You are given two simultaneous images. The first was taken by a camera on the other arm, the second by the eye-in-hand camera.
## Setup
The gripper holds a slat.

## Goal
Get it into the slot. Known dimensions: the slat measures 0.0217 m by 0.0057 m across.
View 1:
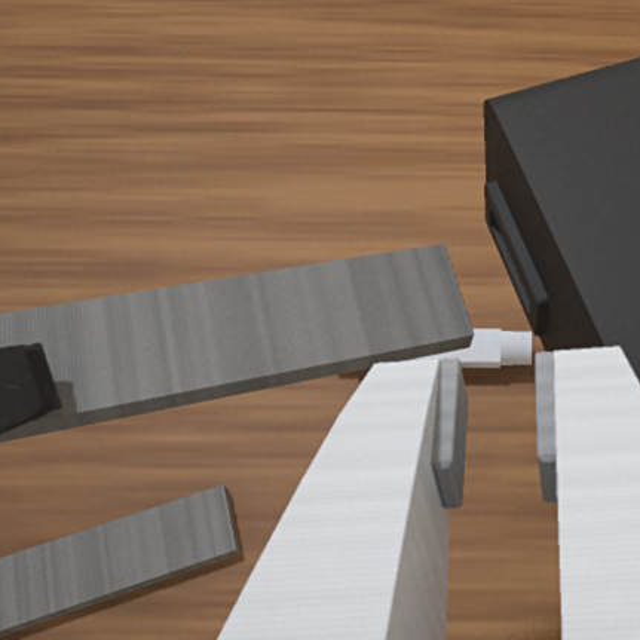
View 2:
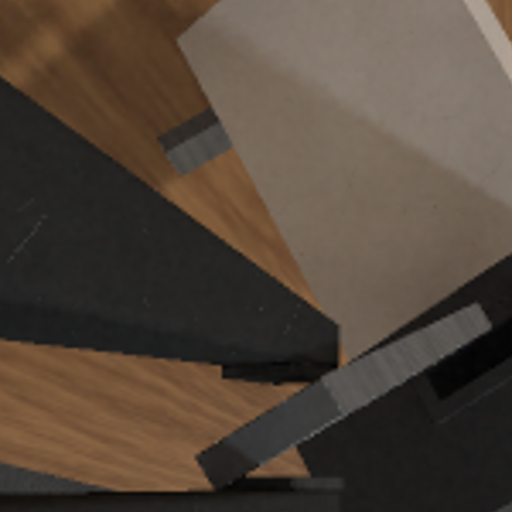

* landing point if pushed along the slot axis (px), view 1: (511, 277)
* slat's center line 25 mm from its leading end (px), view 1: (334, 316)
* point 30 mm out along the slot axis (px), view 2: (418, 359)

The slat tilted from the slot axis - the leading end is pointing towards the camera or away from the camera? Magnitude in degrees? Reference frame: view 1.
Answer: 8 degrees away

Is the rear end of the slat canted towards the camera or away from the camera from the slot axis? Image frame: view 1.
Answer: towards

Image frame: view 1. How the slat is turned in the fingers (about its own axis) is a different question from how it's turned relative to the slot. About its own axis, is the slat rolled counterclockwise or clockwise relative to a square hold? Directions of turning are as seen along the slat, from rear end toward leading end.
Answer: counterclockwise
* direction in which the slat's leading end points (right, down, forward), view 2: [0.35, -0.23, 0.91]

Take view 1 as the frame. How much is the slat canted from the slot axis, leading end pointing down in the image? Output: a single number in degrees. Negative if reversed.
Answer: 7

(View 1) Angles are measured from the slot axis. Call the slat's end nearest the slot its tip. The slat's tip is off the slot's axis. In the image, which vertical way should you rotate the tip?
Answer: Up
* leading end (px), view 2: (438, 343)
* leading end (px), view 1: (457, 294)

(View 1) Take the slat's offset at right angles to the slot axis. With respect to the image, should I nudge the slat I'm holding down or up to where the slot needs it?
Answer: up

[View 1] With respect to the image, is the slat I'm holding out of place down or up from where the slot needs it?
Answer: down
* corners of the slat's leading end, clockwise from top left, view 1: (445, 243), (474, 334), (470, 347), (441, 258)
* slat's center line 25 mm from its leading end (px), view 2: (402, 362)
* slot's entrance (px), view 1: (509, 259)

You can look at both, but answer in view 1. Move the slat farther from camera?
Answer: No

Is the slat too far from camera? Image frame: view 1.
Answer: Yes
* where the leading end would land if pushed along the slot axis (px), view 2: (460, 343)
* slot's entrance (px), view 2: (477, 358)

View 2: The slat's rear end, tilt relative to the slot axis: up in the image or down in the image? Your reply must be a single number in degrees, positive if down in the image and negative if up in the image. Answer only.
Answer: 8

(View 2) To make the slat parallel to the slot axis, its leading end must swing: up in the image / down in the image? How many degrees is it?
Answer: 8 degrees down
